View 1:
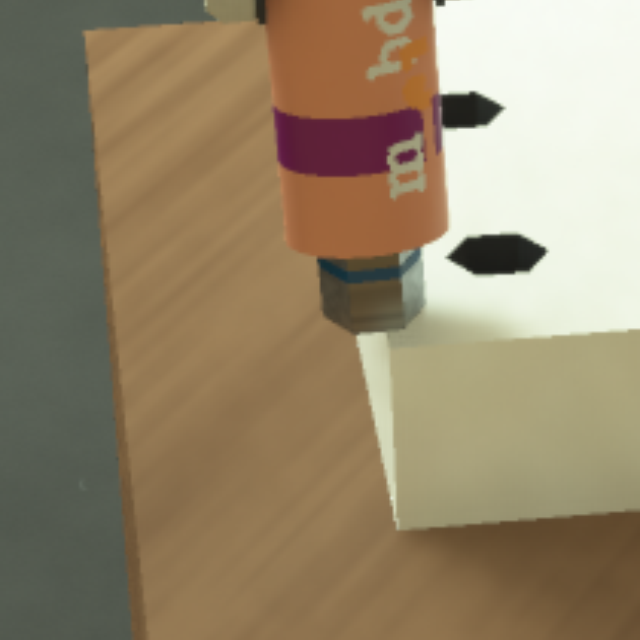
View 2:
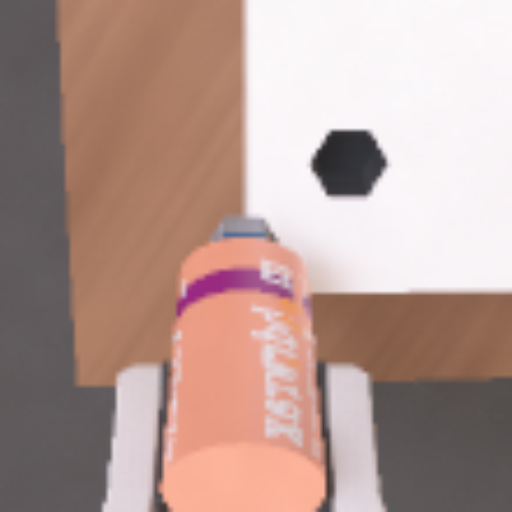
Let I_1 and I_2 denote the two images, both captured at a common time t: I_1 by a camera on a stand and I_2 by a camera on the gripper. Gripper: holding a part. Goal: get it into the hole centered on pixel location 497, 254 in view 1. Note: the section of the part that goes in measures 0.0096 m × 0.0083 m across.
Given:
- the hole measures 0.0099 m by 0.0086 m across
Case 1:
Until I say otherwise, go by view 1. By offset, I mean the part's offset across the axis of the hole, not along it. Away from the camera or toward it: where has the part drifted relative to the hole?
Toward it
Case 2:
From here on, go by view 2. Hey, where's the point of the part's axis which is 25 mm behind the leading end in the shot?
[243, 344]
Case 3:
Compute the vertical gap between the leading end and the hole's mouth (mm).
0.3
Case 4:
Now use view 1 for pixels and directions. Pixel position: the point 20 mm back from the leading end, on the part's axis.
[358, 115]
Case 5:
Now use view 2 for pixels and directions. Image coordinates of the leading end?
[243, 246]
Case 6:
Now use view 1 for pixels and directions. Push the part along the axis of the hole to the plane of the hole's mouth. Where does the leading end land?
[374, 315]
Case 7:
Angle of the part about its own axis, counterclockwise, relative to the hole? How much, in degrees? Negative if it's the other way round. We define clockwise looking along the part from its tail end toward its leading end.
0.0
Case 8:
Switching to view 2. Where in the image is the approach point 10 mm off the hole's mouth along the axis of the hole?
[358, 196]
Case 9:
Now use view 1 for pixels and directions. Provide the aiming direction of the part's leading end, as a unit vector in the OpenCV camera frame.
[0.05, 0.86, 0.50]
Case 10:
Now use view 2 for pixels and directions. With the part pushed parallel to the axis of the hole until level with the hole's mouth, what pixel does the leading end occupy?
[243, 245]
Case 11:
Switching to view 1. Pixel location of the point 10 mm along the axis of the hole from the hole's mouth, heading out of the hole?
[494, 158]
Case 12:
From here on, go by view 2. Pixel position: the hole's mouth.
[349, 164]
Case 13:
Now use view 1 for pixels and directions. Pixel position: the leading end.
[374, 312]
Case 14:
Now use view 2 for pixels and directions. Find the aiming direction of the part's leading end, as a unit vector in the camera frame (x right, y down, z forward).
[0.00, -0.39, 0.92]
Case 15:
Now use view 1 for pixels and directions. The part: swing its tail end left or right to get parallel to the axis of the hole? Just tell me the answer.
Right
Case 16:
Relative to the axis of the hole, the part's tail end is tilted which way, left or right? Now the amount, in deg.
2.0 degrees left
